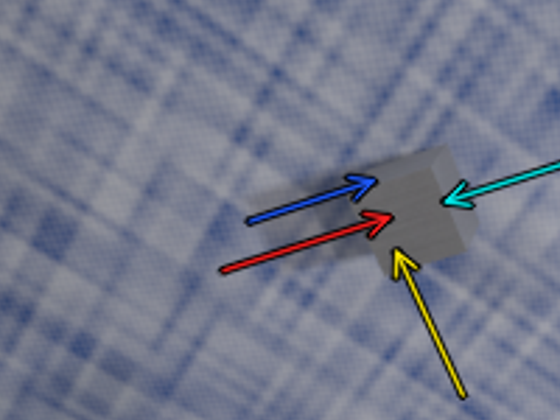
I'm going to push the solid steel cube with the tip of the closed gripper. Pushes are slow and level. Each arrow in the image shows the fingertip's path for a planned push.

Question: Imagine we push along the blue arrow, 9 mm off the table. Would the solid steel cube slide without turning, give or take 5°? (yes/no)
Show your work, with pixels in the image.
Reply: The push goes from (249, 221) to (372, 181).
In the image, it goes mostly right.
The center of mass is at (416, 209).
The push's line passes above the center of mass.
Pushing right, above the center of mass, turns it clockwise.
Answer: no
